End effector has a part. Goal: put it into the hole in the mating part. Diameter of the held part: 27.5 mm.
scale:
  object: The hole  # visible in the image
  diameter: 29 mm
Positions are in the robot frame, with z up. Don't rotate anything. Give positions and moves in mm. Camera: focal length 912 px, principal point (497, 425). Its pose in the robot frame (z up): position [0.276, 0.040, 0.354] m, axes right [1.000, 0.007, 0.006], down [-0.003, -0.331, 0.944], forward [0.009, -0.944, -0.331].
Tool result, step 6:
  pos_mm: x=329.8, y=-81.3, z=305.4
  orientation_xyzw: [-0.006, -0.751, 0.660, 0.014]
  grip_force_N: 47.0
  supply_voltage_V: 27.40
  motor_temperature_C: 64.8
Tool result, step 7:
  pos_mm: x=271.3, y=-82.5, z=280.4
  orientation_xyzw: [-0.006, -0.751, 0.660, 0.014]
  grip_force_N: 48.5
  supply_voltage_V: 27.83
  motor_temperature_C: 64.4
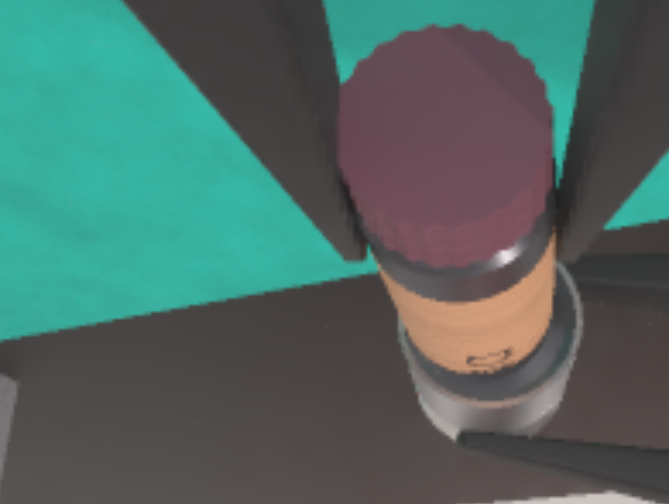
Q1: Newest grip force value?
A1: 48.5 N
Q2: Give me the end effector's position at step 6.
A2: x=329.8, y=-81.3, z=305.4
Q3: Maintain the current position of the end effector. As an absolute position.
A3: x=271.3, y=-82.5, z=280.4
